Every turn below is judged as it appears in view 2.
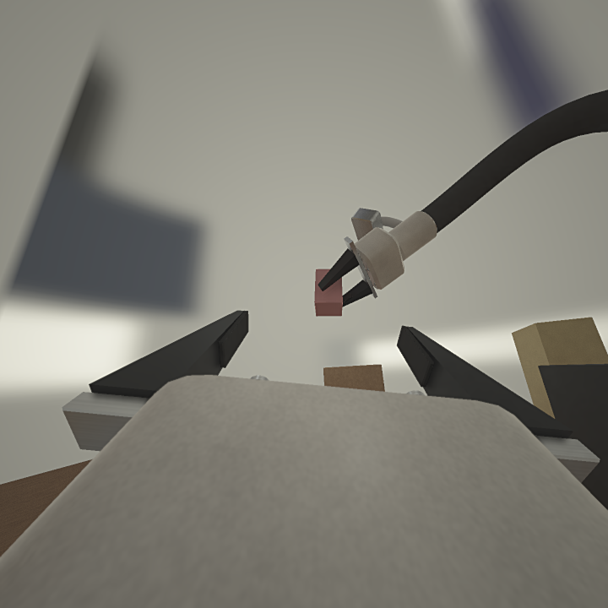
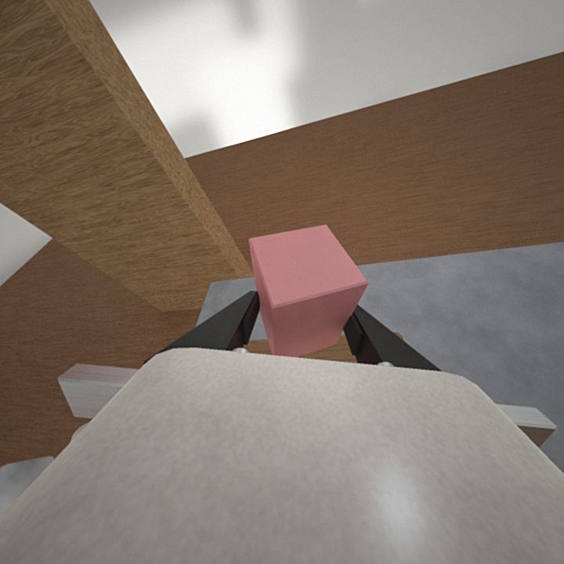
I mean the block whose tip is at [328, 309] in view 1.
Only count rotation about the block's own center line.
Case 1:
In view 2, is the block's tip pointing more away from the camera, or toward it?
away

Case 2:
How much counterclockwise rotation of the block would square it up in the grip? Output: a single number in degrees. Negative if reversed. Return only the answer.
-23

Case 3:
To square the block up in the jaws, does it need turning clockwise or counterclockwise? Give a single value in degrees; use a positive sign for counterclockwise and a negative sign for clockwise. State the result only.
-23
